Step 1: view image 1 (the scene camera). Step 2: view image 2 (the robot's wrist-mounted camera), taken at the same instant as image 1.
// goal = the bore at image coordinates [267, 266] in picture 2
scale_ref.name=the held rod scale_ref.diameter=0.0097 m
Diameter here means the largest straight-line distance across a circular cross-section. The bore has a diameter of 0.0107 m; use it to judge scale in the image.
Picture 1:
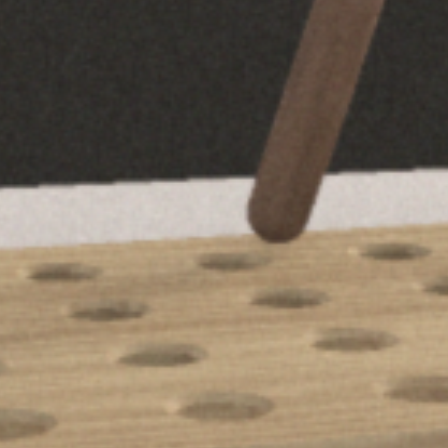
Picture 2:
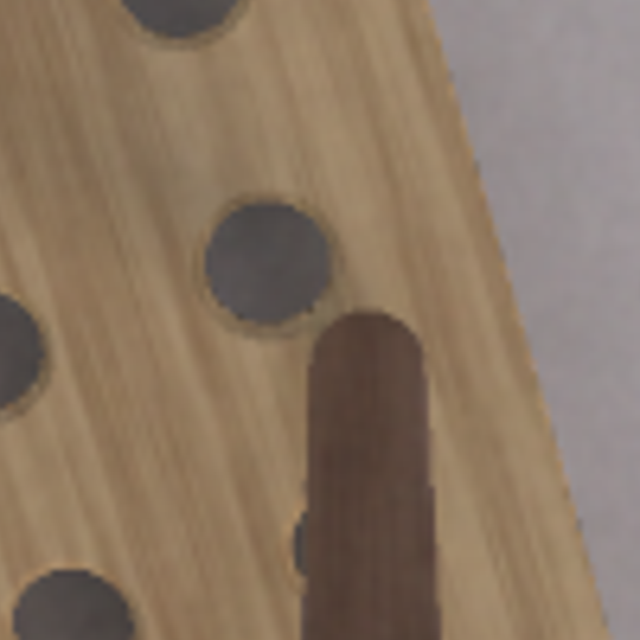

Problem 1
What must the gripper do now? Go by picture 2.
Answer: Tilt the held rod's rear end 18° up in the image, pivoting on its tip. Shift the held rod 8.3 mm left and 6.1 mm up in the image. Then guide it straight in.
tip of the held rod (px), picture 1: (268, 241)
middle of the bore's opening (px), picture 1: (228, 261)
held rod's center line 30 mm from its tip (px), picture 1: (331, 52)
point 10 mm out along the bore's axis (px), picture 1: (228, 193)
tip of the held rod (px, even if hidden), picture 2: (367, 341)
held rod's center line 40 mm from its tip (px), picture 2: (370, 605)
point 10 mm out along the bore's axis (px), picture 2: (267, 283)
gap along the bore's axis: 1.3 mm
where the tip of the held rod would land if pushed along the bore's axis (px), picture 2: (366, 339)
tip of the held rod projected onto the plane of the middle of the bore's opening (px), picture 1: (268, 249)
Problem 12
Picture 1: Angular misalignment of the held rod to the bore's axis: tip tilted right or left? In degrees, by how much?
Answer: left, 18°
